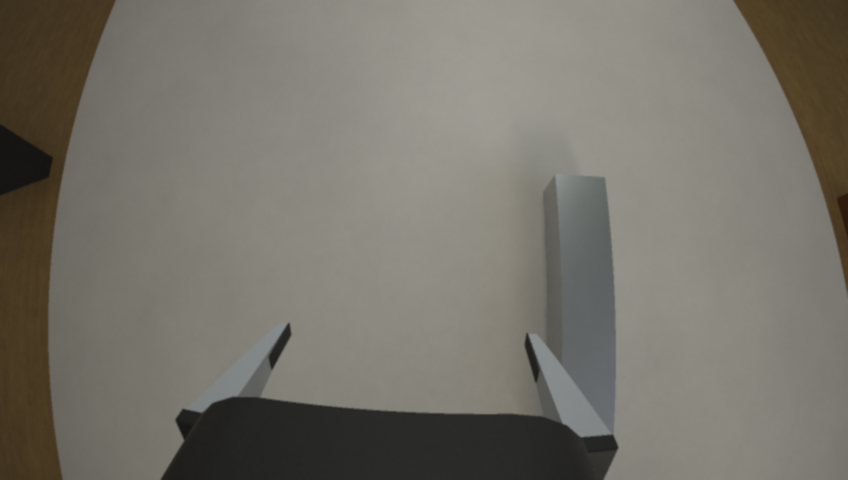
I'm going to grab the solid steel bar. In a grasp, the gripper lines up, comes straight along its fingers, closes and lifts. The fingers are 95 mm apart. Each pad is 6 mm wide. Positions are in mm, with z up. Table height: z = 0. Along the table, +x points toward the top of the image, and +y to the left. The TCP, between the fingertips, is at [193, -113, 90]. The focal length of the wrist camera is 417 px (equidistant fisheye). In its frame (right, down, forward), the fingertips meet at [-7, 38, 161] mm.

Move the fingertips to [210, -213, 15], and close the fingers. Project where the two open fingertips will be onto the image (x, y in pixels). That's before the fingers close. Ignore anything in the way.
[503, 306] and [647, 305]

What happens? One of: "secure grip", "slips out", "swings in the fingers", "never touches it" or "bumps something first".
secure grip
